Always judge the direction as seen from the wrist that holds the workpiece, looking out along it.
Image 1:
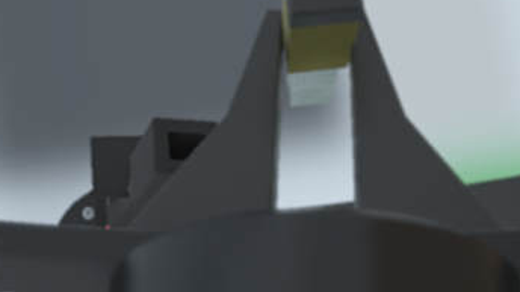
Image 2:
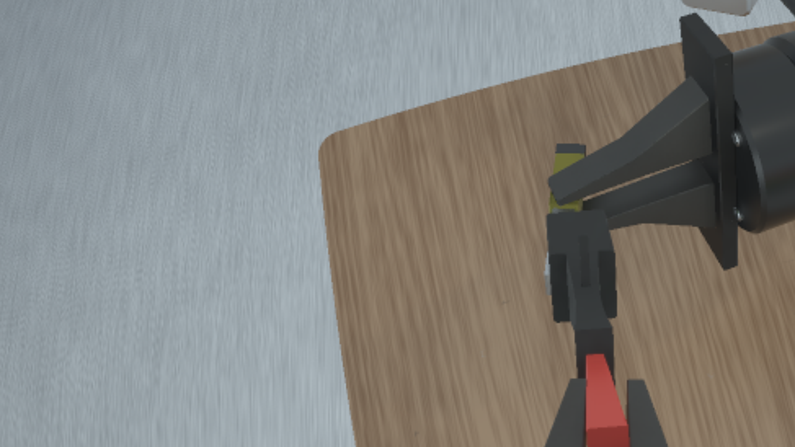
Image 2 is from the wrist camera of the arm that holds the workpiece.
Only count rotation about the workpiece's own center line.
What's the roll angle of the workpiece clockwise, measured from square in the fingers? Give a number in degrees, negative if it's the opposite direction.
-2
